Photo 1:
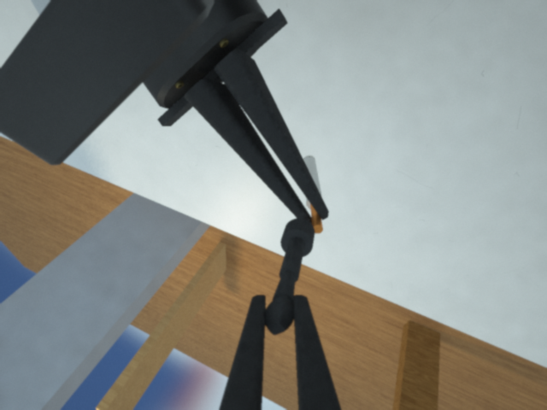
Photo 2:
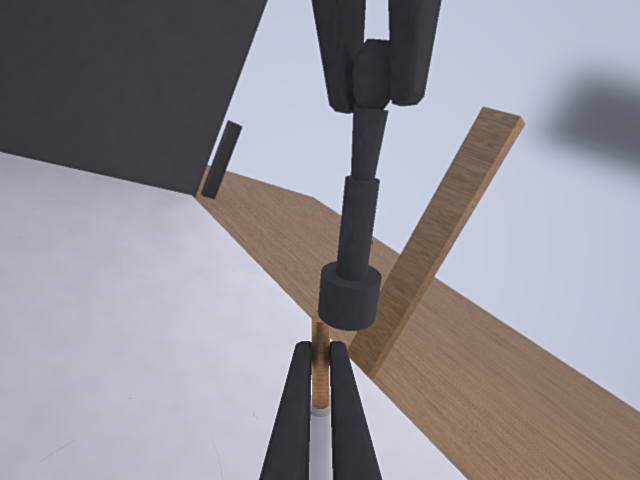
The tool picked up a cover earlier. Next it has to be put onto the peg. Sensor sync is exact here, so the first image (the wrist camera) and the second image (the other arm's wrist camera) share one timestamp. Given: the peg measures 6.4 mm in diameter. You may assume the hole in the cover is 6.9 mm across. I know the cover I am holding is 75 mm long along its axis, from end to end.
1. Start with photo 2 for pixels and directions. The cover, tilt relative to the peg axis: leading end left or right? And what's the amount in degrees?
4° left

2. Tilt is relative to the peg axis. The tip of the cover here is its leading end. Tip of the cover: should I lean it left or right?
Right.
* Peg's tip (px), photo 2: x=320, y=317

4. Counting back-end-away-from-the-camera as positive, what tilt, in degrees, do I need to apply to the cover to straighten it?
7 degrees

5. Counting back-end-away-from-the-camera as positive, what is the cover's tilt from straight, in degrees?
-7 degrees
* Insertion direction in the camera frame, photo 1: [0.06, -0.47, 0.88]
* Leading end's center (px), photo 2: x=346, y=314
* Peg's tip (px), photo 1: x=317, y=229
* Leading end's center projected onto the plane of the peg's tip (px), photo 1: x=299, y=226
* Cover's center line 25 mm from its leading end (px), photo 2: x=355, y=240
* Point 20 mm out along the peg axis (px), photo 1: x=320, y=248
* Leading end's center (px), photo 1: x=299, y=231
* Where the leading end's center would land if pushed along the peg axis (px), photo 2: x=346, y=329
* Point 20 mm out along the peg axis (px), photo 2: x=320, y=261

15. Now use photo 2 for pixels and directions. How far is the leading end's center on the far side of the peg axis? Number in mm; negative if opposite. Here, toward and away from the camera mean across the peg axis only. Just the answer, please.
-7.7

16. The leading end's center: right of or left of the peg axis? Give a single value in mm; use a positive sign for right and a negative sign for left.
8.4

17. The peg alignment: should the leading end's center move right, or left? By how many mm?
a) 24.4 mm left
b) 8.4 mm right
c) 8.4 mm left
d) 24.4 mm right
c
